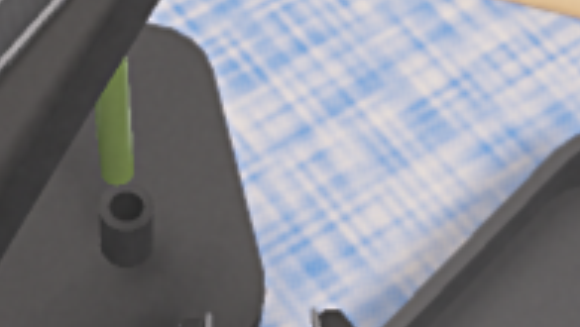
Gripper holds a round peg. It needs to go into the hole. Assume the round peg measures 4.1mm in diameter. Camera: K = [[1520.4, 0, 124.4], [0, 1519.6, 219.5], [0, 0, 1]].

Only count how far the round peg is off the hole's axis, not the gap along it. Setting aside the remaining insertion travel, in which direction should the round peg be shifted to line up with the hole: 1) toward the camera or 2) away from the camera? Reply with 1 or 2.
1
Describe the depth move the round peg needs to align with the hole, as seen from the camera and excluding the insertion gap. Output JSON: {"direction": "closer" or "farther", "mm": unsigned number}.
{"direction": "closer", "mm": 0.9}
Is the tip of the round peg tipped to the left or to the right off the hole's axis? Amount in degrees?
right, 1.8°
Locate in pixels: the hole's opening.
(126, 206)
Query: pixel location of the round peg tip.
(117, 171)
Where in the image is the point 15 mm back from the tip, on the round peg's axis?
(111, 100)
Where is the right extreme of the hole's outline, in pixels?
(143, 206)
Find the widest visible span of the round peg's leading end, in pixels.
33 px
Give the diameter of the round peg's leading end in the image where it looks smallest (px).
28 px
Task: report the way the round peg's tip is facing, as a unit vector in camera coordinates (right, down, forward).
[0.04, 0.51, 0.86]
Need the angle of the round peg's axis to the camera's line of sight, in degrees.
32.4°
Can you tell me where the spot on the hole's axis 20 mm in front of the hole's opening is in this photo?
(125, 120)
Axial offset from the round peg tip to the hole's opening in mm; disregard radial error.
7.3 mm
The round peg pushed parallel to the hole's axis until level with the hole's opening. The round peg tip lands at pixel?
(118, 200)
